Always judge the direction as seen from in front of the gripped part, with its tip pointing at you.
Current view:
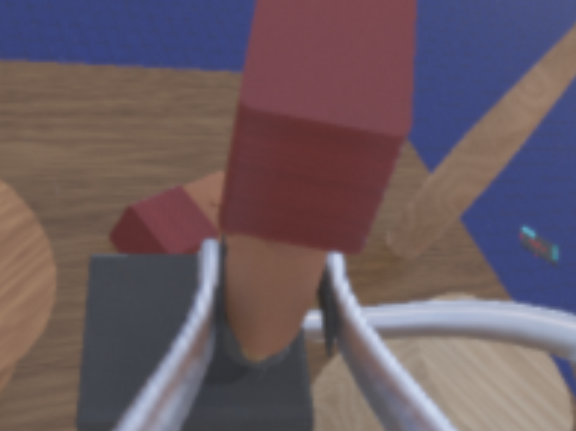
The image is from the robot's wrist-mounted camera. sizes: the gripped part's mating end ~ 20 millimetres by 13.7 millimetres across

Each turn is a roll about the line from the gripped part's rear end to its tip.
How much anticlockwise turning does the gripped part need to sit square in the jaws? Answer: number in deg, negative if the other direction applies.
-8
